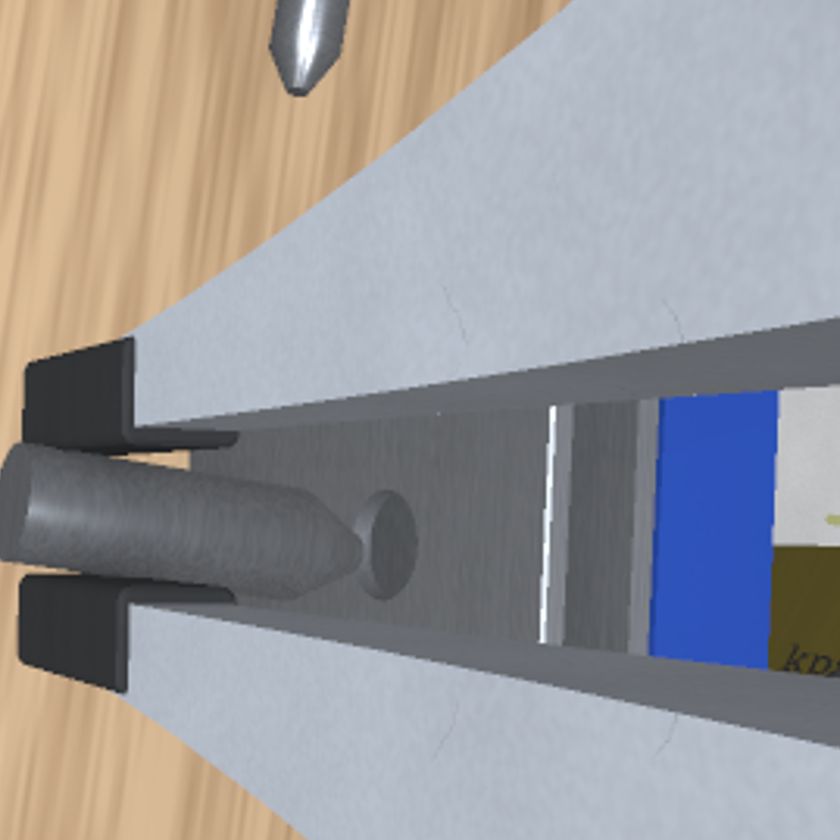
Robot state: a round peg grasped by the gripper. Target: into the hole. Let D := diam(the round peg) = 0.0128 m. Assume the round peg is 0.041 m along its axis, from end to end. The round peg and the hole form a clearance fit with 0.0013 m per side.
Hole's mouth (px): x=383, y=544
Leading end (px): x=353, y=553
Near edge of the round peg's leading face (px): x=363, y=554
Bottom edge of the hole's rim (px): x=380, y=600
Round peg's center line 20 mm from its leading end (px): x=193, y=529
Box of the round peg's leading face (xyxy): [343, 535, 363, 571]
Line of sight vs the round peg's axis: 59°
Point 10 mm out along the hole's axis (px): x=320, y=541
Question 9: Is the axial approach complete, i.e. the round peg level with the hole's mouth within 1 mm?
No
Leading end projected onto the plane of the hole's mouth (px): x=525, y=563
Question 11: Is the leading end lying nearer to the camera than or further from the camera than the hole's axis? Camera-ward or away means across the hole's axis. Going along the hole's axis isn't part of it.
Nearer
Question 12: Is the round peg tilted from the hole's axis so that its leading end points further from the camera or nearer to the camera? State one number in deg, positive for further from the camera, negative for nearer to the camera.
-2
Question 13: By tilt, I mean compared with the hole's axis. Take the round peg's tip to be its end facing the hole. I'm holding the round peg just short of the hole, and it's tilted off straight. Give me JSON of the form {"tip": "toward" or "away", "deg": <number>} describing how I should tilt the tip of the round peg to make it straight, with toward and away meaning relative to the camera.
{"tip": "away", "deg": 2}
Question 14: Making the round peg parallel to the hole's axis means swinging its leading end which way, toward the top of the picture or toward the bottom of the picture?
Up
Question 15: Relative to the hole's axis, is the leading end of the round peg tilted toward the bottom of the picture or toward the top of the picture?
Down
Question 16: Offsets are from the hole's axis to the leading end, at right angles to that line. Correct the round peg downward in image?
No
